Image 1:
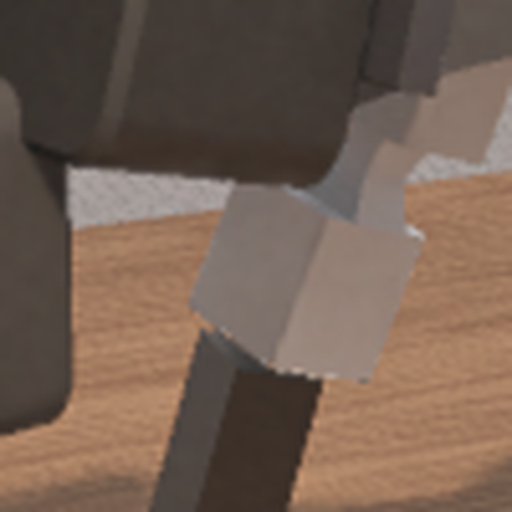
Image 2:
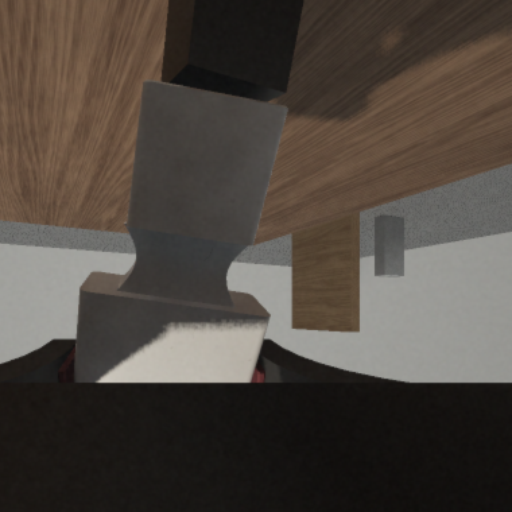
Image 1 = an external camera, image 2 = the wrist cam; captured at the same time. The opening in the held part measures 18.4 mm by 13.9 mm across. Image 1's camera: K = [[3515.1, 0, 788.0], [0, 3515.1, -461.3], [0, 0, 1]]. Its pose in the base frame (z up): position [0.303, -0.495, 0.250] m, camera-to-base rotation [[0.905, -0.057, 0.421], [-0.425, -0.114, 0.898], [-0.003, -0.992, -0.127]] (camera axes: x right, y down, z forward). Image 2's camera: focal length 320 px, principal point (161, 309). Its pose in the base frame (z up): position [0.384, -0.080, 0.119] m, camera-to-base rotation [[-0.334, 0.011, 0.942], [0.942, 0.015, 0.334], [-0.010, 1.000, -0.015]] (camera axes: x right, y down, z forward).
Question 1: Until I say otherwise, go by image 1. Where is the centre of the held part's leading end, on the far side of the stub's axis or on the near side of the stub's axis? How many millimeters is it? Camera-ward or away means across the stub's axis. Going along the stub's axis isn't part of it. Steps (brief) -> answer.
Image 1: leading end at (277, 345), stub at (261, 355)
Image 2: leading end at (208, 106), stub at (219, 92)
Let g be the gap along the axis, d the offset away from image 1's camera, and s the offset to the right in image 1
s ≈ 1.6 mm
In image 1 it looks 1.8 mm out along the axis: 0.97 g + 0.25 d = 1.8
In image 2 it looks -1.5 mm across the axis (right is positive): 0.68 d - 0.73 s = -1.5
Solving: g = 2.0 mm, d = -0.5 mm
So: Near side, 0.5 mm
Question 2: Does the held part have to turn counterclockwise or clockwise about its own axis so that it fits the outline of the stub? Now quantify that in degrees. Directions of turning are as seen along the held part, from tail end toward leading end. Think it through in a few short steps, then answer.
Across its leading end, its midline runs from (225, 336) to (328, 353)
Matched to the stub, that would run from (217, 329) to (336, 360)
So it's rolled about 17° counterclockwise
So: Clockwise, 17 degrees
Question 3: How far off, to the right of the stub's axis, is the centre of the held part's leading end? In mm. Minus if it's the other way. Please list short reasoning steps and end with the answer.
Leading end at (277, 345), stub at (261, 355)
Gap along the axis ≈ 2.0 mm
Pushed straight on, it lands at (273, 359)
Its miss has a component of 12.2 px right
Scale that way ≈ 7.48 px/mm
Offset = 12.2 / 7.48 = 1.6 mm
So: 1.6
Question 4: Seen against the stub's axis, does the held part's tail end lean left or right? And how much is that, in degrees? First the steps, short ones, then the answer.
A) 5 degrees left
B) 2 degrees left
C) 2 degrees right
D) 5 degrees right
Leading end at (277, 345)
30 mm back along its center line: (357, 134)
If it were straight, that would be at (338, 129)
The difference has a component of 19.6 px right
At about 7.47 px/mm, that's 19.6 / 7.47 = 2.6 mm
Its tail end leans asin(2.6 / 30) = 5° that way, so its leading end points left
So: D
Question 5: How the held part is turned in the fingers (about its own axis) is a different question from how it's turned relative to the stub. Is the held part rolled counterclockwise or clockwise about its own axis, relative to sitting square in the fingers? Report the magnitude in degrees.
Clockwise, 1 degree
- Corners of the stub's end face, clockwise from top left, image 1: (200, 328), (286, 342), (324, 382), (235, 369)
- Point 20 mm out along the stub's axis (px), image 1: (302, 211)
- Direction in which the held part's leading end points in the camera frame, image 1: [-0.35, 0.93, -0.03]
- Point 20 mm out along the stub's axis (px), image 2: (202, 216)
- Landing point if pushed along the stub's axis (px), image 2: (210, 93)
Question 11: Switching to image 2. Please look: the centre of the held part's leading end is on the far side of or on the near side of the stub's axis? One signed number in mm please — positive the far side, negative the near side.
0.8
